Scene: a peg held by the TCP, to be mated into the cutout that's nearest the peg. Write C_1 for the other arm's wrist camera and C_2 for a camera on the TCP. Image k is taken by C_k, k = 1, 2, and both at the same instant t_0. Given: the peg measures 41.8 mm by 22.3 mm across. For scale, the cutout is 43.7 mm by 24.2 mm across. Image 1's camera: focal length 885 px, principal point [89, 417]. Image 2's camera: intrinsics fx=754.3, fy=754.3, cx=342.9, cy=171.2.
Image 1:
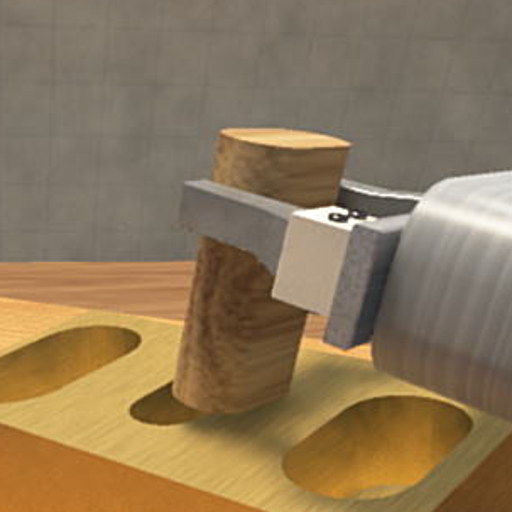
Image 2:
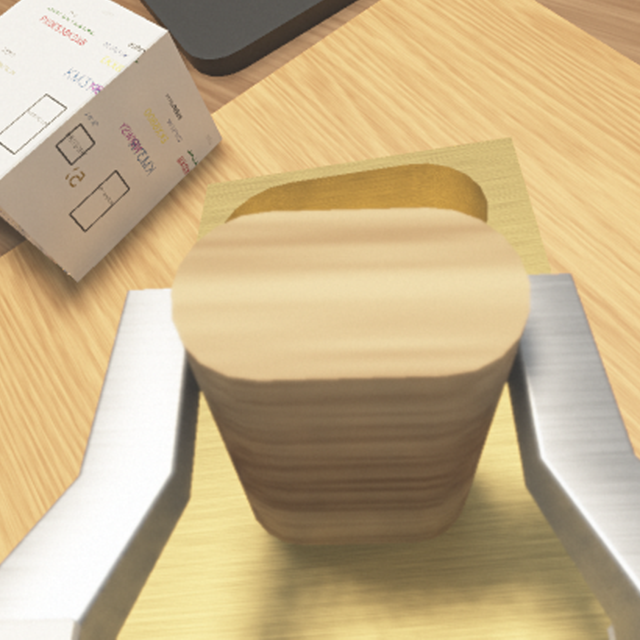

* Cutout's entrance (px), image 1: [190, 395]
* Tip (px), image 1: [231, 389]
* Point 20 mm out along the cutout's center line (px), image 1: [185, 332]
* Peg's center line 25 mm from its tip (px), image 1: [249, 307]
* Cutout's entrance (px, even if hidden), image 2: [353, 424]
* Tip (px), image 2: [357, 479]
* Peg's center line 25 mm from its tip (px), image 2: [355, 431]
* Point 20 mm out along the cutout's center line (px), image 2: [334, 367]
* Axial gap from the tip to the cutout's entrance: 5 mm
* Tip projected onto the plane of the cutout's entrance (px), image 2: [361, 491]
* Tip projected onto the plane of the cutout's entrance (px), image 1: [232, 403]
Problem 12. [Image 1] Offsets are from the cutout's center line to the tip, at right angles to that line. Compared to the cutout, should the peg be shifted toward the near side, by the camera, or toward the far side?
Toward the far side, 8 mm.
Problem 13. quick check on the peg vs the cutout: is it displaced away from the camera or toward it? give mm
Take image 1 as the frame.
toward the camera, 8 mm
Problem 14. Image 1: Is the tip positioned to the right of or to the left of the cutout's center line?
Right
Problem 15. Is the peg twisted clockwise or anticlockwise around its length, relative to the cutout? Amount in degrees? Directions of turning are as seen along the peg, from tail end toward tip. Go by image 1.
Clockwise, 1.0°
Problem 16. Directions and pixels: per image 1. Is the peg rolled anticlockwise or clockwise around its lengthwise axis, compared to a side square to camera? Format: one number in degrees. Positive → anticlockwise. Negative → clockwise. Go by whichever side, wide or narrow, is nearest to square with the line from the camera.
-31.7
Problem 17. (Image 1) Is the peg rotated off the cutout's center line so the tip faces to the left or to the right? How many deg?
Left, 14.4°
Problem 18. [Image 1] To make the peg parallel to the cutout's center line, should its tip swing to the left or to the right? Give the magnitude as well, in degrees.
Right, 14.4°
